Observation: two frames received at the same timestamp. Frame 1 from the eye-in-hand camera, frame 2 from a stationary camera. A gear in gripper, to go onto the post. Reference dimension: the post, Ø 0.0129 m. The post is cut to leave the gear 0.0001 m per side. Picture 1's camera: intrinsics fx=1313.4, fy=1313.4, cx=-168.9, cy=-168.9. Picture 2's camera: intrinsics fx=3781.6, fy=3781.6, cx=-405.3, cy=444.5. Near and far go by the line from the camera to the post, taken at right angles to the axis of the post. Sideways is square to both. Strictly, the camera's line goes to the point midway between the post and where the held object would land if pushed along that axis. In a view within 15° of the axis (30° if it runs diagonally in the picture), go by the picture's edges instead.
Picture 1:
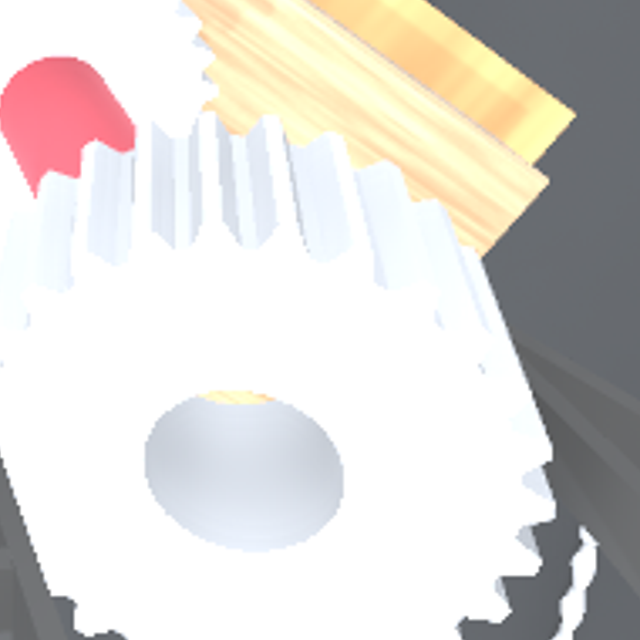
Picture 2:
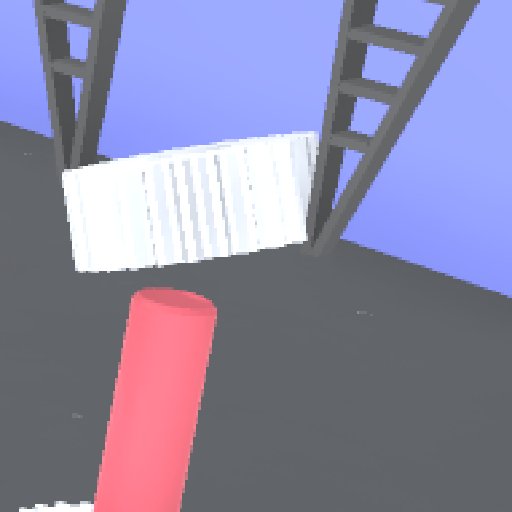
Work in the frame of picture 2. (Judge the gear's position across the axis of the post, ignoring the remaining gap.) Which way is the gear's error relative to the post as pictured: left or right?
Right
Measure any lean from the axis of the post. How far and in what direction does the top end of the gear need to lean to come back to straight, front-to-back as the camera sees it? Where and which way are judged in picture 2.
8.5° toward the camera
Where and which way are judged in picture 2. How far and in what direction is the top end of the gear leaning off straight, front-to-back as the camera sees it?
8.5° away from the camera
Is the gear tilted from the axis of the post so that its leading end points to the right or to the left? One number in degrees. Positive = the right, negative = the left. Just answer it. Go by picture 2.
+18.8
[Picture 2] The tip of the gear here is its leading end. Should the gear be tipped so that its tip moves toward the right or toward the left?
Its tip should move toward the left.
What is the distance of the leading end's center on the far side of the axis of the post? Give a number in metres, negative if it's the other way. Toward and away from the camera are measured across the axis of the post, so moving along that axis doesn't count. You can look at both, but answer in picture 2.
+0.004
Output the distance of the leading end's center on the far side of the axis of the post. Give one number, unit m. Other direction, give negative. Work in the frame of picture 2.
+0.004
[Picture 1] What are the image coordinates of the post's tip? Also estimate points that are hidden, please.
(185, 327)
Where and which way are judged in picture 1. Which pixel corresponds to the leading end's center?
(232, 333)
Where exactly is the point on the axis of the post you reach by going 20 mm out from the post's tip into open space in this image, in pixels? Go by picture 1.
(294, 509)
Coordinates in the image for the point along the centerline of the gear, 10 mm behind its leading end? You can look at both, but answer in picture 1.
(238, 422)
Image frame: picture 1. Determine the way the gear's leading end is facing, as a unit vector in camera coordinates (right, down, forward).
[0.24, -0.28, 0.93]
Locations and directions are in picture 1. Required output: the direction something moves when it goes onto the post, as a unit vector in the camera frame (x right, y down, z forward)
[-0.12, -0.27, 0.96]
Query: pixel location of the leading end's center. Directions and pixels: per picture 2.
(203, 250)
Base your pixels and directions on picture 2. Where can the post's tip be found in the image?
(176, 298)
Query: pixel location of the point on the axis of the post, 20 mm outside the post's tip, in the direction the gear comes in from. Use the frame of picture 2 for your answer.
(200, 168)
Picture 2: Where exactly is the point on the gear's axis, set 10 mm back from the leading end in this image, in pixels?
(193, 184)
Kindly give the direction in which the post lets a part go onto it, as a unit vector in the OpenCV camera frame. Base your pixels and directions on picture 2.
[-0.13, 0.95, 0.30]
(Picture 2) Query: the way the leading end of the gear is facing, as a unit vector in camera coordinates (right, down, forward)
[0.16, 0.98, 0.10]
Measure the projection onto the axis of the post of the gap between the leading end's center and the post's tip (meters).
0.007 m
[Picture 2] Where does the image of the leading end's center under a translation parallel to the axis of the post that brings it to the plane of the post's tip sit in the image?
(194, 295)
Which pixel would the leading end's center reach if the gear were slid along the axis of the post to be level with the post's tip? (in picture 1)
(197, 279)
